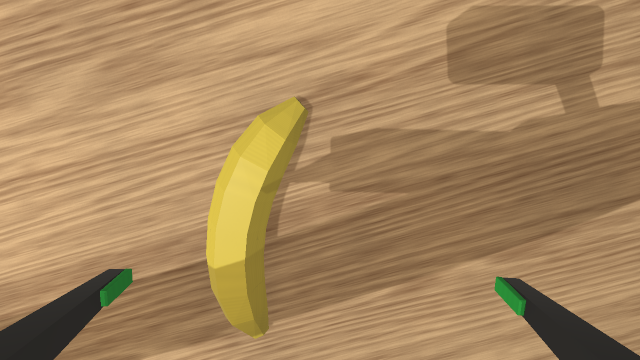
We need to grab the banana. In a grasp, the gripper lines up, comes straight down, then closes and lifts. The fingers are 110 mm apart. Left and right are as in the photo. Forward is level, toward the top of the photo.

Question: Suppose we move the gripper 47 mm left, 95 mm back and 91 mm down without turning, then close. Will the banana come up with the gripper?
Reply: No

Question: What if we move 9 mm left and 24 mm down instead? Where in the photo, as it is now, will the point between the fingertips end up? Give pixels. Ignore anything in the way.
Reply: (290, 249)

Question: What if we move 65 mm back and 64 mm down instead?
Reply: (316, 341)

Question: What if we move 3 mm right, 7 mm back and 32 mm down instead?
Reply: (321, 256)

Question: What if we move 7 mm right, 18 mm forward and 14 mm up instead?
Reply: (341, 240)

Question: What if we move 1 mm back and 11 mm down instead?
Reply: (314, 267)

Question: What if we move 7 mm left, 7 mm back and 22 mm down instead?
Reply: (297, 270)

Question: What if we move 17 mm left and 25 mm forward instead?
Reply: (254, 198)

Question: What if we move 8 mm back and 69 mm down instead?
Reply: (316, 229)
